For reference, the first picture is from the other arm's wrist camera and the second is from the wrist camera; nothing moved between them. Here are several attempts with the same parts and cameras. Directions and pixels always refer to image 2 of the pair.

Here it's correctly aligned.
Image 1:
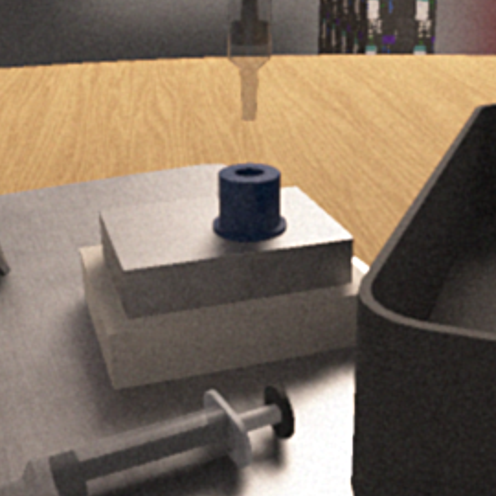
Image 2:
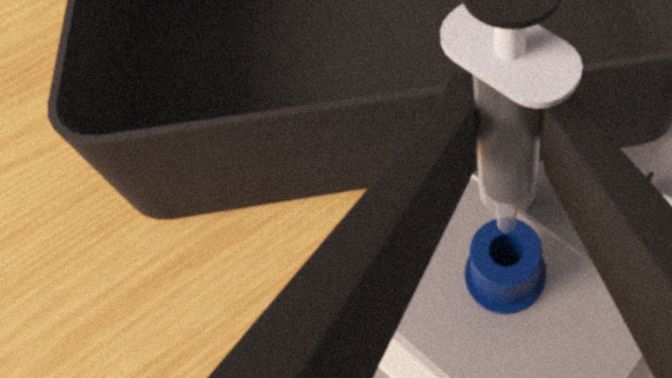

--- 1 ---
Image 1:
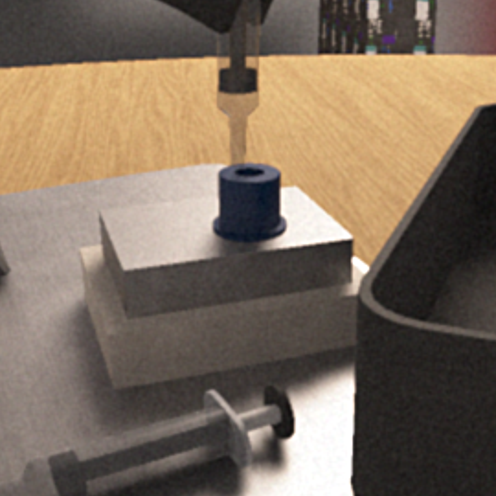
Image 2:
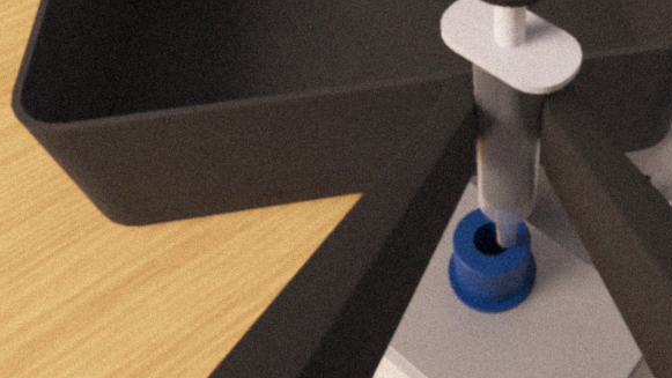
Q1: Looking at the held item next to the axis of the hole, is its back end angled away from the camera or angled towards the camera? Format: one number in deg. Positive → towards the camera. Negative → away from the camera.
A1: 0.0

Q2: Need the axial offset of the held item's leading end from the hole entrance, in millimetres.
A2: 3

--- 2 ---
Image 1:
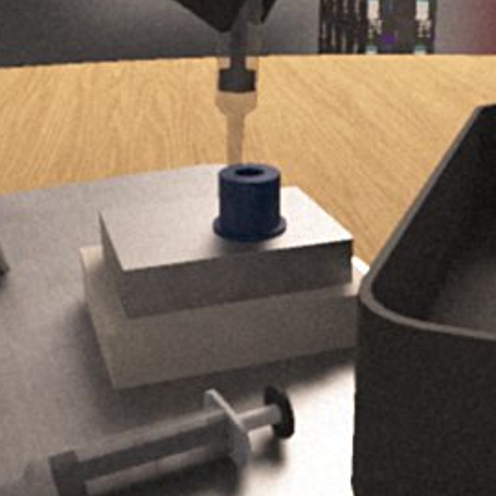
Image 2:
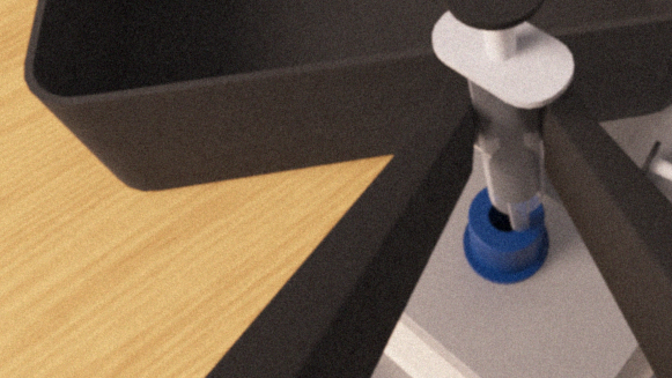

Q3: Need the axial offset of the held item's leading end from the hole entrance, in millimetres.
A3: 2

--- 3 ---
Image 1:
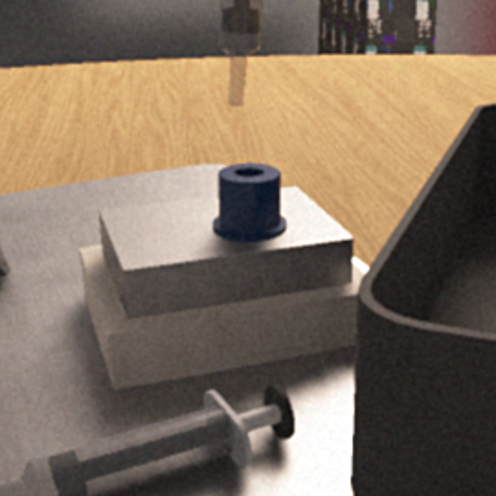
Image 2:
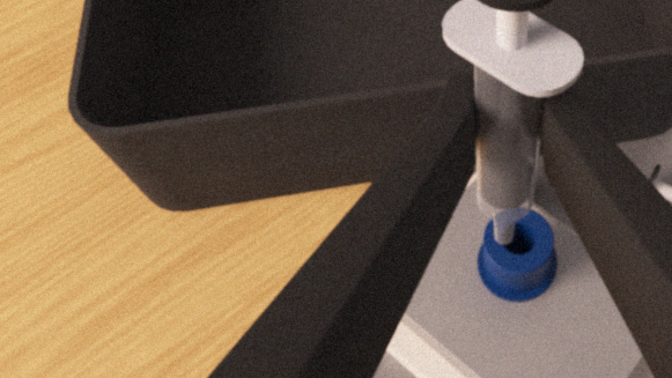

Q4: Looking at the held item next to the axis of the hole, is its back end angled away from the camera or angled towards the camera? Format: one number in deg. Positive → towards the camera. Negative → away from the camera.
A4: -4.1

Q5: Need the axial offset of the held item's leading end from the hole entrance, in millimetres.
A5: 19

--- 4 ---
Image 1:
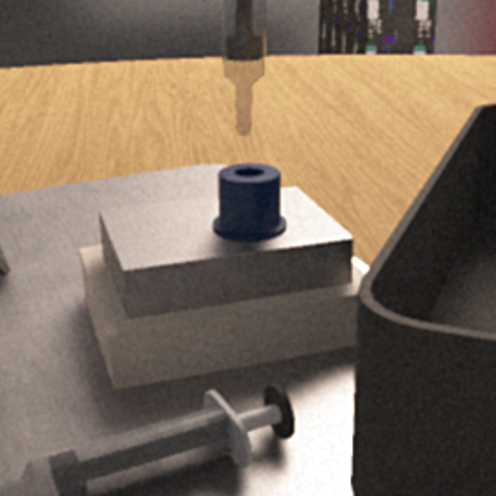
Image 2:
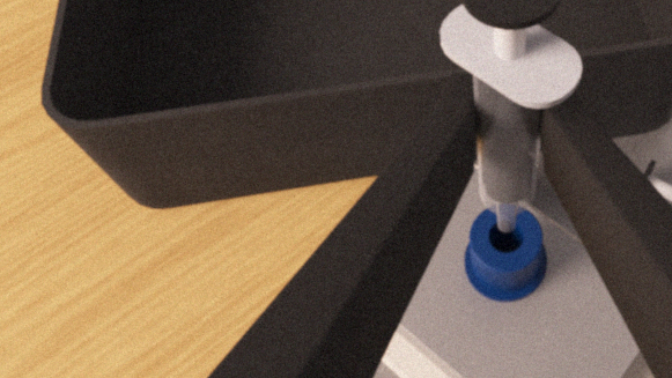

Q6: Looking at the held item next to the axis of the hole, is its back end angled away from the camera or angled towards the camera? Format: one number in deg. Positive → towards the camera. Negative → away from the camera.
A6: 0.1

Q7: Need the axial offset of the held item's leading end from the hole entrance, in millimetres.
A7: 12
